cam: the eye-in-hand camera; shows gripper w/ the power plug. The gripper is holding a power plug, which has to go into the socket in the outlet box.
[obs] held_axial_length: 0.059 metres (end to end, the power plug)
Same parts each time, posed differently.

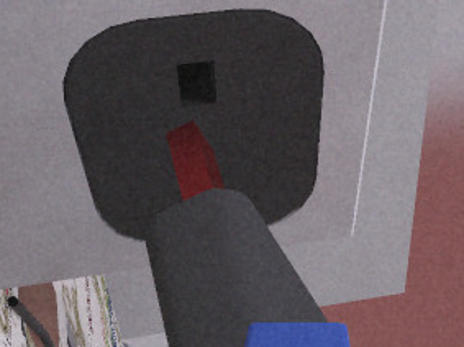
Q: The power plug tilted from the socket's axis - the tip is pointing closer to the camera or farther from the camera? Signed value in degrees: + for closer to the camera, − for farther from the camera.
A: -1
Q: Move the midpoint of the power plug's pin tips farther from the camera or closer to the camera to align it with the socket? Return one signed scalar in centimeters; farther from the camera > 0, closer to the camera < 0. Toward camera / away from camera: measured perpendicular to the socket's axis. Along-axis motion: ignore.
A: -0.16
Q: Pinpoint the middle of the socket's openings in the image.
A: (203, 144)

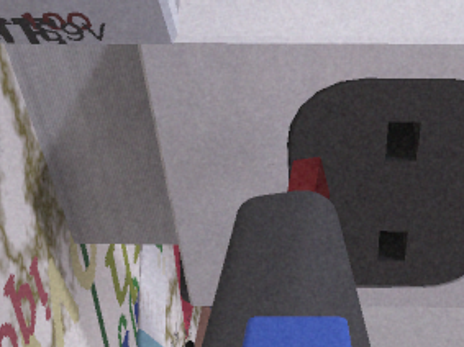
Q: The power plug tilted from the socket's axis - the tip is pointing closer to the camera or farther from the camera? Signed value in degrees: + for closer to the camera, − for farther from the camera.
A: -7
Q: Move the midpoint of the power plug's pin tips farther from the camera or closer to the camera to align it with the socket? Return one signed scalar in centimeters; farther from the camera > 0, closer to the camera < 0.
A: 0.09
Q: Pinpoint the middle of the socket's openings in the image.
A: (397, 197)

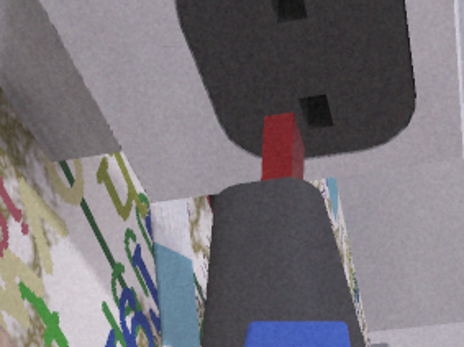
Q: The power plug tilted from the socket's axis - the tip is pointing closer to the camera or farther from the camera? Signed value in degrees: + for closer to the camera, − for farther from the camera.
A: 0
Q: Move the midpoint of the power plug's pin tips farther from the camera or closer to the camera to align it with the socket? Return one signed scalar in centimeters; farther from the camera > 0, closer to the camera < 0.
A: 0.02
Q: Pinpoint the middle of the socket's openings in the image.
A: (302, 60)

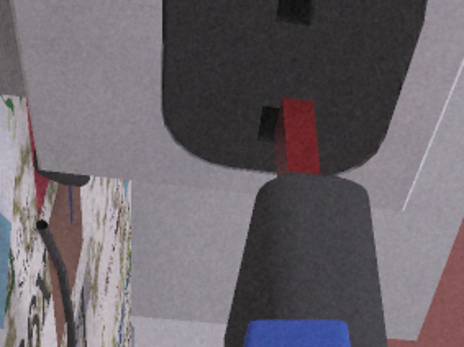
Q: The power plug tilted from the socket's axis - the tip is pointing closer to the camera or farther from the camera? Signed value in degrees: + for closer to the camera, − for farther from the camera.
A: 3
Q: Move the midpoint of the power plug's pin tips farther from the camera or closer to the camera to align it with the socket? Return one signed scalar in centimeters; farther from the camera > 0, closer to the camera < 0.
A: -0.60
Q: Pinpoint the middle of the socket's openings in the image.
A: (285, 68)

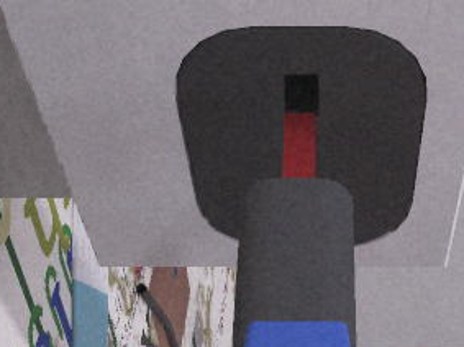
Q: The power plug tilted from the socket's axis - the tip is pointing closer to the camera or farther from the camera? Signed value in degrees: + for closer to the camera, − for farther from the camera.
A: 0
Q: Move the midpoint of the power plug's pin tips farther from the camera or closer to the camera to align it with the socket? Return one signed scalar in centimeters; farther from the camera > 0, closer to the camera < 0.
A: 0.00
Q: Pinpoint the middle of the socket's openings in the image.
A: (302, 154)

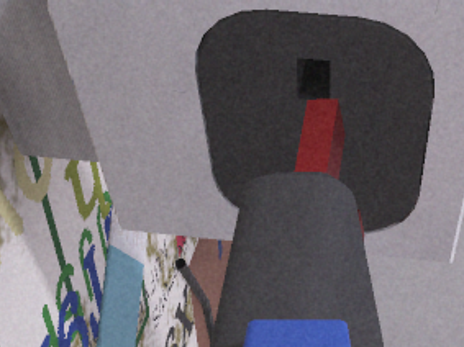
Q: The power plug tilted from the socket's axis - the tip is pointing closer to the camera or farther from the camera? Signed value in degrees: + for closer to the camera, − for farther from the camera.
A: 4
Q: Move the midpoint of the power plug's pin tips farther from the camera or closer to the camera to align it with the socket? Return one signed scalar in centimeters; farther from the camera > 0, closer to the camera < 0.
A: 0.63
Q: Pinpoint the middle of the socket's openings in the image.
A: (314, 138)

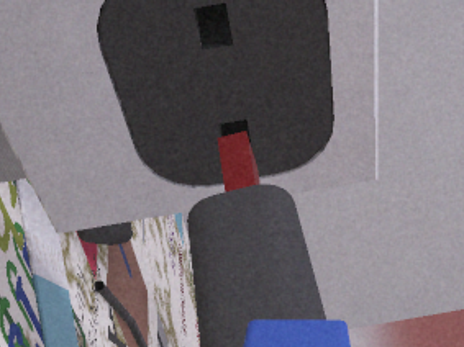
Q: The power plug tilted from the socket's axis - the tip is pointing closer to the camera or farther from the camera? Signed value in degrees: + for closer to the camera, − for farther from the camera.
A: -3
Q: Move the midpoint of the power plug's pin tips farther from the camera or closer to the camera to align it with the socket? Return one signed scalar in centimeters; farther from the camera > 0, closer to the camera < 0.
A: -0.15
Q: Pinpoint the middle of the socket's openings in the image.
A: (225, 86)

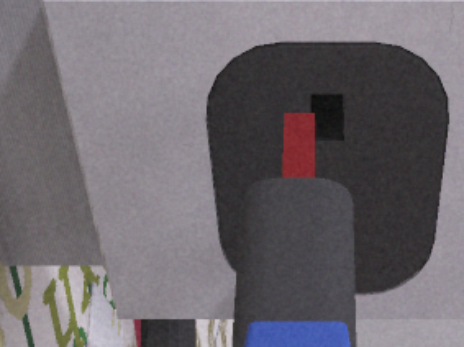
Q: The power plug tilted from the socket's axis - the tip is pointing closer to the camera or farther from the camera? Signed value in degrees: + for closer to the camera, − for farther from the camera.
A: 15
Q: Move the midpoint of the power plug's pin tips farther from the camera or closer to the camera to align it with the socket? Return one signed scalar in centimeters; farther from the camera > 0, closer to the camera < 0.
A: 0.28
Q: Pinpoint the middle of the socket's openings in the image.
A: (327, 185)
